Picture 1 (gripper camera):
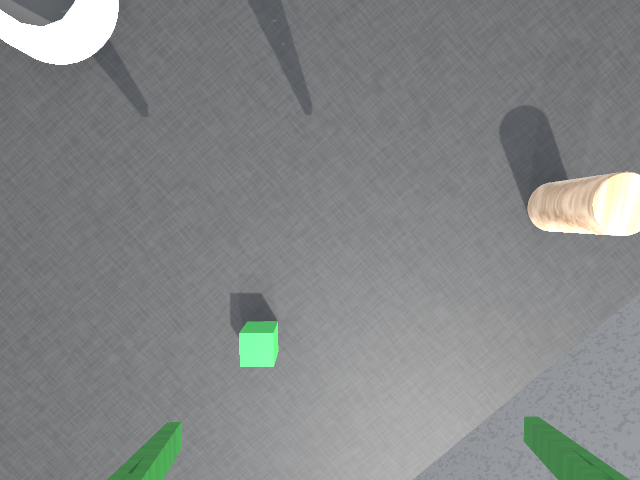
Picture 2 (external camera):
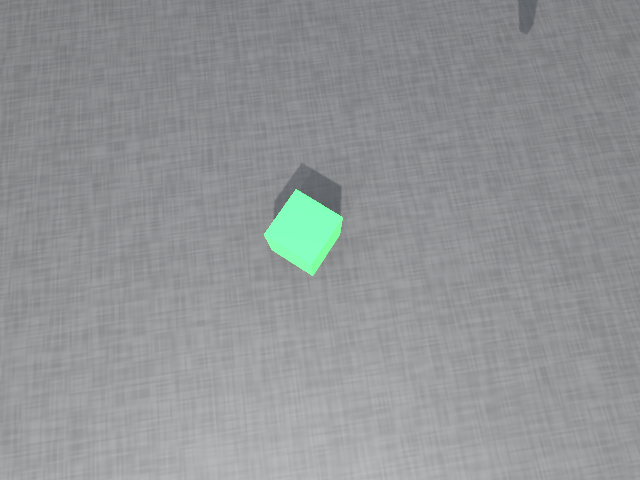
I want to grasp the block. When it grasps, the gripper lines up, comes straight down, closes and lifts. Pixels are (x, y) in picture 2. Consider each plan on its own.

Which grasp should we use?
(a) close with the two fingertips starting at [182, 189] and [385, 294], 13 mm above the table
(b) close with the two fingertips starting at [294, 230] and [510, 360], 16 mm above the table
(a)

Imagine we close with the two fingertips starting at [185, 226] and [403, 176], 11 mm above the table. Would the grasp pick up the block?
No.

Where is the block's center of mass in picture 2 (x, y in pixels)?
[304, 234]

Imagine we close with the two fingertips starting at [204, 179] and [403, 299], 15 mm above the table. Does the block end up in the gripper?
Yes

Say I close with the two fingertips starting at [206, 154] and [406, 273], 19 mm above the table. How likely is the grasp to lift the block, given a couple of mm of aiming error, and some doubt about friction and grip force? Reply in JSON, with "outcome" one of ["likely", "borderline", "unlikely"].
{"outcome": "likely"}

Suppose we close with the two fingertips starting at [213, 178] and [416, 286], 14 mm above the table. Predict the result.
It's held firmly, and lifts cleanly.

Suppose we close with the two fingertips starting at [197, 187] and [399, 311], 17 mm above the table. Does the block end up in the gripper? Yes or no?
Yes

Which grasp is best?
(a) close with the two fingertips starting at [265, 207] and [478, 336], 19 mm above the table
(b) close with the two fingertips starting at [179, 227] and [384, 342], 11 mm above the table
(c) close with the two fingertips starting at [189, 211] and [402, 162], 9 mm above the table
(a)
